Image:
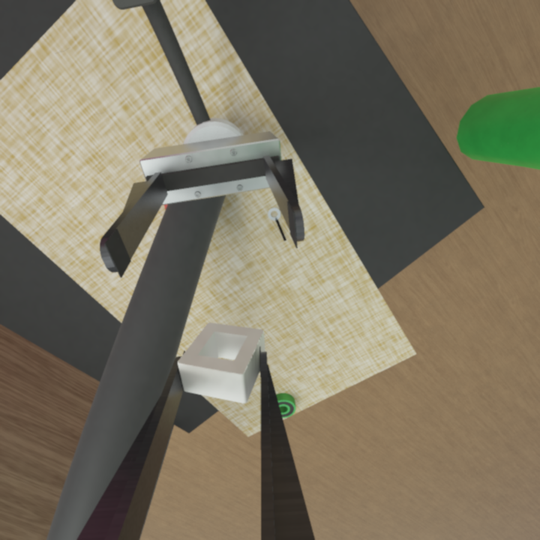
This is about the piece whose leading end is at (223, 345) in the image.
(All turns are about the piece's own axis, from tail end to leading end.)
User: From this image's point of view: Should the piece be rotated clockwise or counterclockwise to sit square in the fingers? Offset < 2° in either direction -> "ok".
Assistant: counterclockwise
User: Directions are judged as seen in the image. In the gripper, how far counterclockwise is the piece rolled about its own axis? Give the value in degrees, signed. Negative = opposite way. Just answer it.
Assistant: -17
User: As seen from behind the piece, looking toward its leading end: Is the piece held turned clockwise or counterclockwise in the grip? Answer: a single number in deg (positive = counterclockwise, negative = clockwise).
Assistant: 17
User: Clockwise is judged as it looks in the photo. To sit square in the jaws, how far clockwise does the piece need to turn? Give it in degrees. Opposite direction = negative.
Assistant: -17
